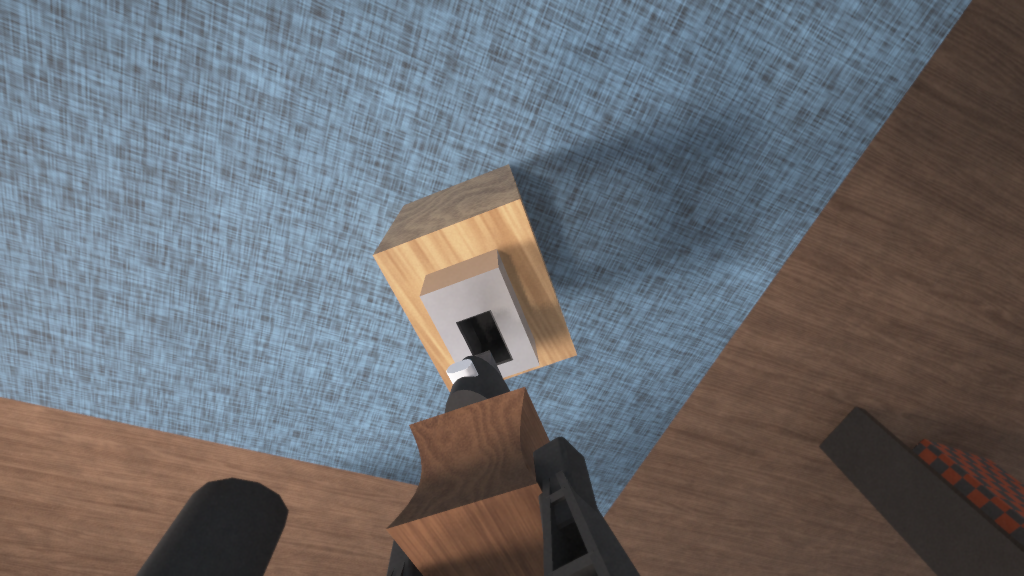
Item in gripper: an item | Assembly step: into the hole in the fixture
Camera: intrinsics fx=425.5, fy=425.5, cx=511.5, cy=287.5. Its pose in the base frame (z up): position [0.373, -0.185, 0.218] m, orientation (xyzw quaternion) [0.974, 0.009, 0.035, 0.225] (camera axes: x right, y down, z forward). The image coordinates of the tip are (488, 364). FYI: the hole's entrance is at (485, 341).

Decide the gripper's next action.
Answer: It's lined up and straight, so push it straight in.

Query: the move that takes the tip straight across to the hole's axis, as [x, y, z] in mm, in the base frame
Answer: [-0.9, 0.6, 0.0]

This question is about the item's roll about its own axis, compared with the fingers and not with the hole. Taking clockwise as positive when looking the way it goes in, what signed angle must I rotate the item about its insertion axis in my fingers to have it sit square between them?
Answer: -18°

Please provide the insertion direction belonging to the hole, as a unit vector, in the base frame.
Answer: [0.00, 0.00, -1.00]

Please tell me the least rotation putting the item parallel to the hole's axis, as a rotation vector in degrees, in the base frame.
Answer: [0, 0, 0]
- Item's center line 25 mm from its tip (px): (489, 417)
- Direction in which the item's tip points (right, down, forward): [-0.06, -0.44, 0.90]
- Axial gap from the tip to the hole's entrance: 13.0 mm
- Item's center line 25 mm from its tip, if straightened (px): (489, 417)
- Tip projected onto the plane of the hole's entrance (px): (487, 343)
